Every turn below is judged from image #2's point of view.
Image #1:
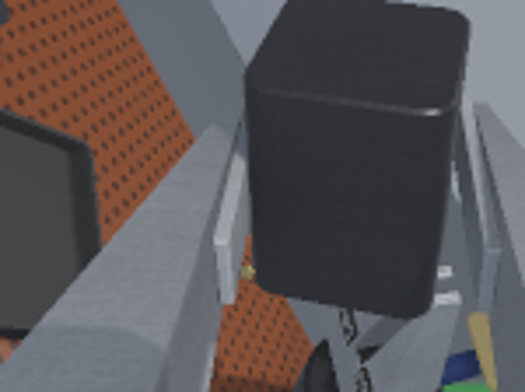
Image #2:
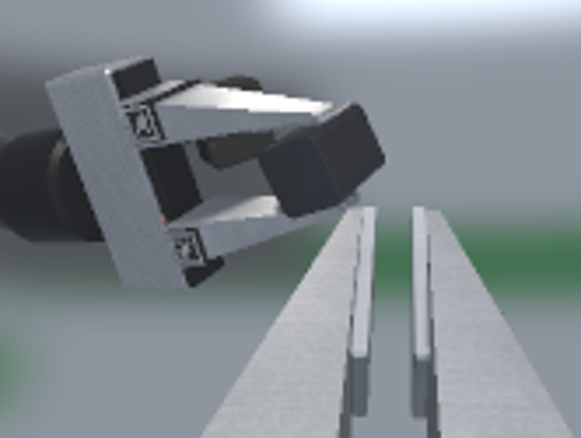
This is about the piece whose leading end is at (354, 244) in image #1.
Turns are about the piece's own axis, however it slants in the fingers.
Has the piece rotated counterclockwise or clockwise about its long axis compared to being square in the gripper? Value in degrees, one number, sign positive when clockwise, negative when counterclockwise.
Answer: -10
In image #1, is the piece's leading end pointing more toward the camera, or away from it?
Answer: Away
